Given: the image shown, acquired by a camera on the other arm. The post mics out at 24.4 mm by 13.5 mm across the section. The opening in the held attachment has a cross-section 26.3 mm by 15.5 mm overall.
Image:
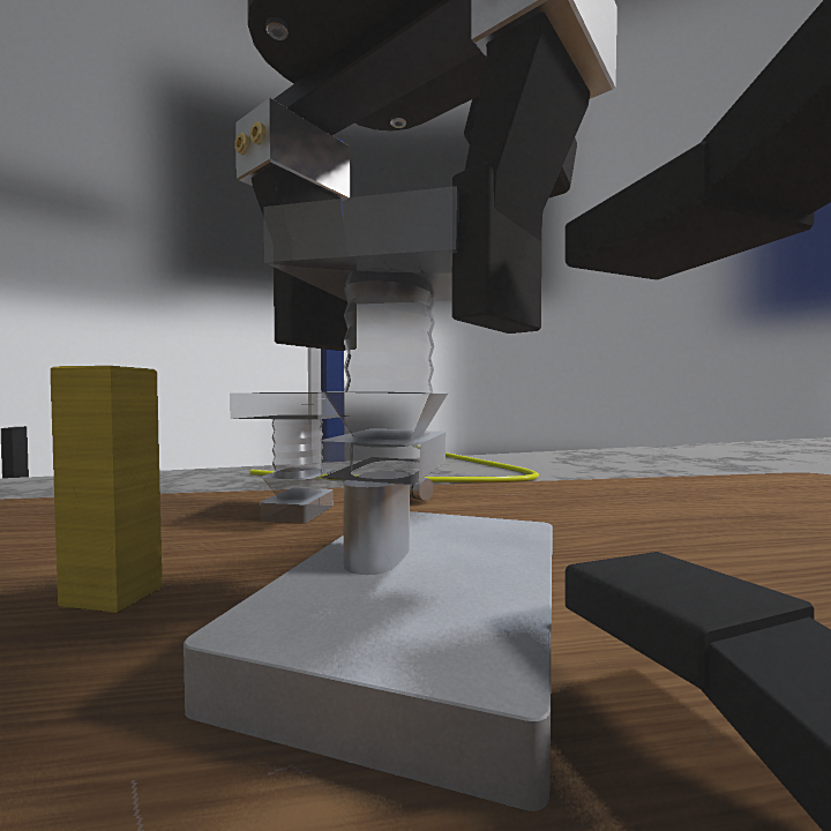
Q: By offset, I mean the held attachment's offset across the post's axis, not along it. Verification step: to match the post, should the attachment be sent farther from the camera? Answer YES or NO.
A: YES
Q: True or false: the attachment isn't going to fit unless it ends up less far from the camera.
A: False
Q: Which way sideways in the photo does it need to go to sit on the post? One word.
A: left
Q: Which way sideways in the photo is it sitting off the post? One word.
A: right
